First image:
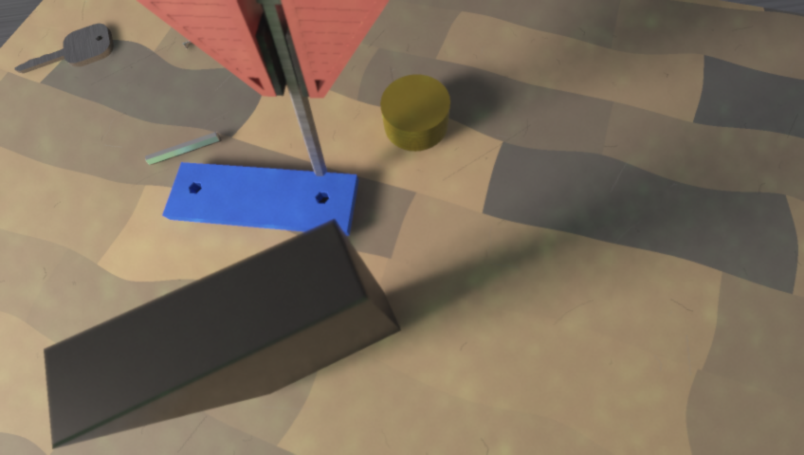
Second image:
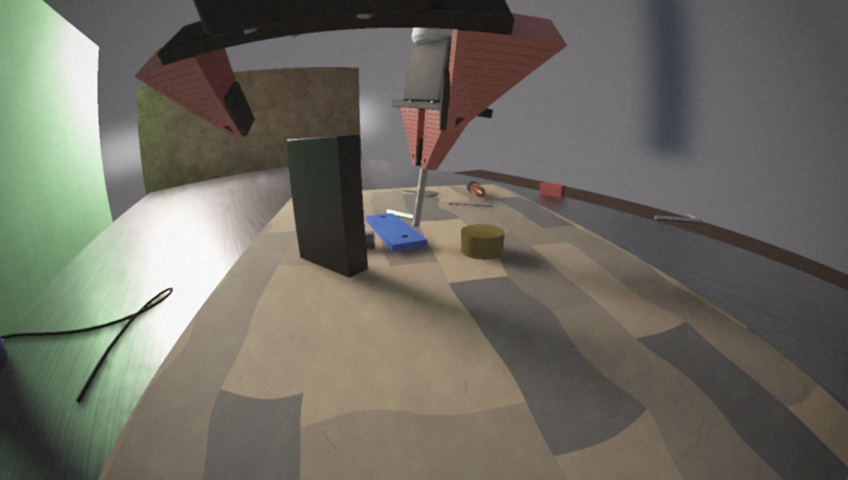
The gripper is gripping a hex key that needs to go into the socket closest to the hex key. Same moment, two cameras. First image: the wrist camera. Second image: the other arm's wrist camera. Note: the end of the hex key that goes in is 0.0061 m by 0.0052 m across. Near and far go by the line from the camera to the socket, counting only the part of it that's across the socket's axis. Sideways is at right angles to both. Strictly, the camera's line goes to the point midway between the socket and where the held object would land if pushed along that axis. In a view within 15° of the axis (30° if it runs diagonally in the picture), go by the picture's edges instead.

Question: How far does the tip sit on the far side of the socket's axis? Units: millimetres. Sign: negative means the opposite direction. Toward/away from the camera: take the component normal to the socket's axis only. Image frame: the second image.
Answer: 4

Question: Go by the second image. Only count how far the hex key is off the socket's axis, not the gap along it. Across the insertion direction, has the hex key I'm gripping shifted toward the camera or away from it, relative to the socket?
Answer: It has shifted away from the camera.

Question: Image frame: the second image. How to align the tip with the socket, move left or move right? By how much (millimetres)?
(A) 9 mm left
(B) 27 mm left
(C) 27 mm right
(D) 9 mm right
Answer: A

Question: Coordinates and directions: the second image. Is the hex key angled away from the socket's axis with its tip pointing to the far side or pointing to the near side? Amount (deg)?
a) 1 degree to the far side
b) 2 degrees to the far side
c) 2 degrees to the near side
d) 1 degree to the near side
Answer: b

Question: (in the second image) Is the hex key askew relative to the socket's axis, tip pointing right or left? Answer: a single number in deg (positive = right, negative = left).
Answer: -9

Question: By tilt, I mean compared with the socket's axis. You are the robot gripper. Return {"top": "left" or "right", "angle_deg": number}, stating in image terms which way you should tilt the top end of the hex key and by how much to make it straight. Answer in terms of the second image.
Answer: {"top": "left", "angle_deg": 9}

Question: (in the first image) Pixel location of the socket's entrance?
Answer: (322, 197)

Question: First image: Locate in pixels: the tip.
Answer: (320, 171)

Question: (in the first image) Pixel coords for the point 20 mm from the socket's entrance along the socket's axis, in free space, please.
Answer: (309, 177)

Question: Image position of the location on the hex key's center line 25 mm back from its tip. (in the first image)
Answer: (309, 133)

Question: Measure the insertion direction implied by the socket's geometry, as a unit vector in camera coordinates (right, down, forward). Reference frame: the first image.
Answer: [0.06, 0.34, 0.94]

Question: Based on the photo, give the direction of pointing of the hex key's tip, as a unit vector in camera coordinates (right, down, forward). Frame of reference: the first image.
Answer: [-0.03, 0.45, 0.89]

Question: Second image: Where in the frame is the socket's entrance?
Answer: (405, 236)

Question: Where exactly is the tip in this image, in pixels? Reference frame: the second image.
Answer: (415, 226)

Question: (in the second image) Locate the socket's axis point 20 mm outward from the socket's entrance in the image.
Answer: (404, 212)

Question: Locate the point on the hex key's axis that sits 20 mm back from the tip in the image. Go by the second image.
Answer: (419, 202)

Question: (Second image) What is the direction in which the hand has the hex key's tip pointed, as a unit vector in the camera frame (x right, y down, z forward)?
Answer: [-0.15, 0.92, 0.36]

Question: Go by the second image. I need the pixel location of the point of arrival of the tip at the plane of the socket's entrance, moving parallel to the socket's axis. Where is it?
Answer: (416, 234)

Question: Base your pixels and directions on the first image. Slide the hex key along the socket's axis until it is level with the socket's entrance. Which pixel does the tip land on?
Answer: (324, 179)

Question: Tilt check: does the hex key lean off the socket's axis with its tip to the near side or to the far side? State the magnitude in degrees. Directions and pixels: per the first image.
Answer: 3 degrees to the near side

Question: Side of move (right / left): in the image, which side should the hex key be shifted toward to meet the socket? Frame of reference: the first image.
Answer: Left

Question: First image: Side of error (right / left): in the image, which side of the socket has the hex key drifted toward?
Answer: Right
